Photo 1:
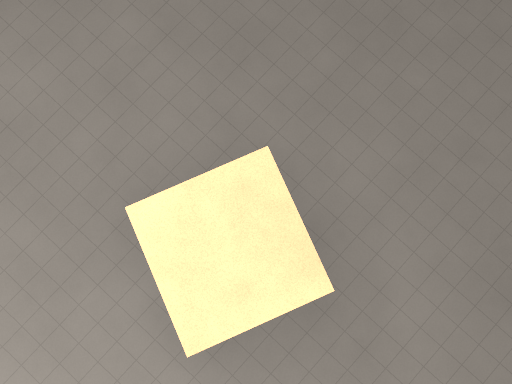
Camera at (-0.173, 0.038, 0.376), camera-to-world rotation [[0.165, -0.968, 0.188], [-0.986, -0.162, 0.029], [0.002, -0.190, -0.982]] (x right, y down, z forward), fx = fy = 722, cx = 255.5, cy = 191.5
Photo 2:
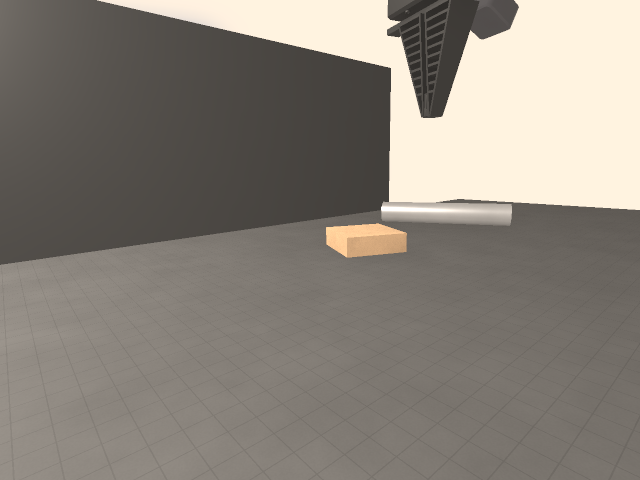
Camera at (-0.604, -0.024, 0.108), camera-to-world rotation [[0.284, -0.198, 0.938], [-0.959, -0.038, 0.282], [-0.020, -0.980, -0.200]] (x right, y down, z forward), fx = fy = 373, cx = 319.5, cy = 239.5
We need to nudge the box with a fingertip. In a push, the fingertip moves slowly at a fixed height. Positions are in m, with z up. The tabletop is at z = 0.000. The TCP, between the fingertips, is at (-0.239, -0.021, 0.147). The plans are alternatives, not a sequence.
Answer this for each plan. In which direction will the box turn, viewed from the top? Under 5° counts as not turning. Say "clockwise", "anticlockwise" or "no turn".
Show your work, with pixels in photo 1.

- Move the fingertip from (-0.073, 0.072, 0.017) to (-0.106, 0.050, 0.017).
Center of mass: (229, 251)
Path: (221, 124) to (253, 194)
Looking along the push, its line passes 0.023 m left of the center of mass.
Pushing on the left turns it clockwise.
Answer: clockwise

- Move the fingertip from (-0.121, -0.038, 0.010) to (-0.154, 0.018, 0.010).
Center of mass: (229, 251)
Path: (418, 254) to (301, 300)
Looking along the push, its line passes 0.036 m left of the center of mass.
Pushing on the left turns it clockwise.
Answer: clockwise

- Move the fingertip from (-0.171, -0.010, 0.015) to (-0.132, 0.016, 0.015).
Center of mass: (229, 251)
Path: (351, 343) to (311, 255)
Looking along the push, its line passes 0.037 m right of the center of mass.
Pushing on the right turns it counterclockwise.
Answer: anticlockwise

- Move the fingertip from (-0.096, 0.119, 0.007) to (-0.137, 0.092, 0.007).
Center of mass: (229, 251)
Path: (127, 158) to (163, 243)
Looking along the push, its line passes 0.029 m right of the center of mass.
Pushing on the right turns it counterclockwise.
Answer: anticlockwise

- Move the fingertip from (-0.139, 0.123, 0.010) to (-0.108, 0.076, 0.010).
Center of mass: (229, 251)
Path: (100, 236) to (202, 192)
Looking along the push, its line passes 0.034 m left of the center of mass.
Pushing on the left turns it clockwise.
Answer: clockwise
